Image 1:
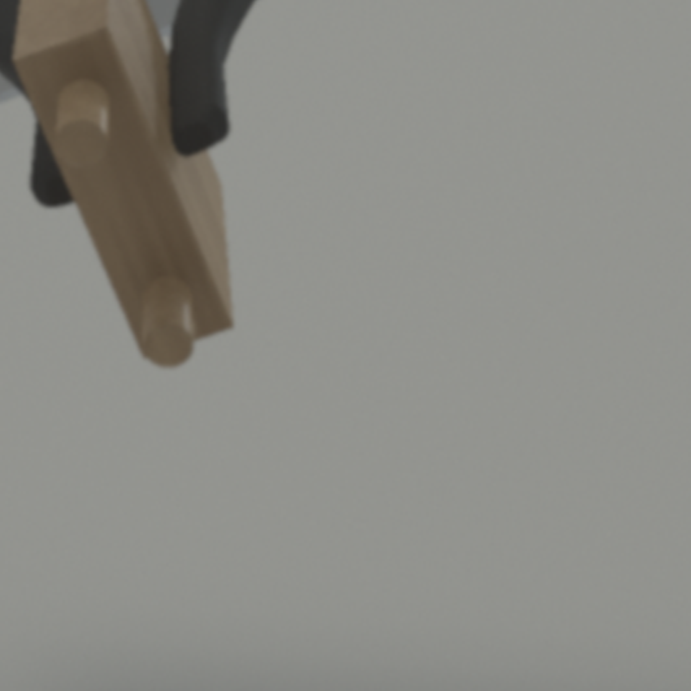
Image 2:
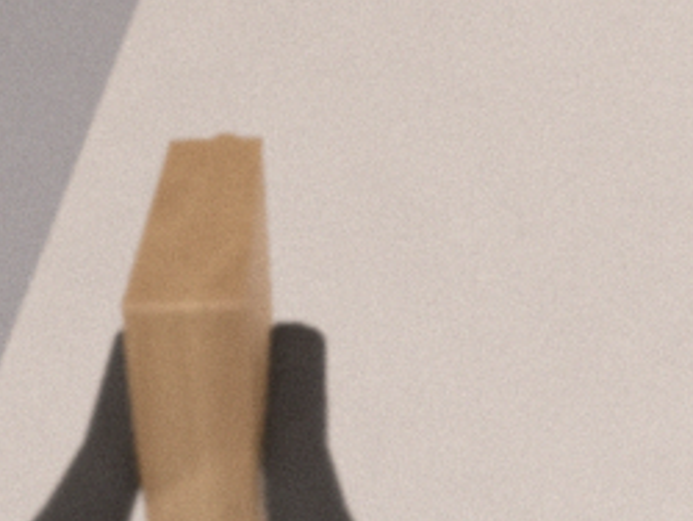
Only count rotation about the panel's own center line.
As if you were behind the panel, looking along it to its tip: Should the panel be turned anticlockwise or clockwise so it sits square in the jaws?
Clockwise
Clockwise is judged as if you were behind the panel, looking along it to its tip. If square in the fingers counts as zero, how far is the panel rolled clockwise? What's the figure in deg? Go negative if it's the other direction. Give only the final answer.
-2
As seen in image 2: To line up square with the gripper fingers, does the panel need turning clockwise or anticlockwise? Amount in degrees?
Clockwise, 2°
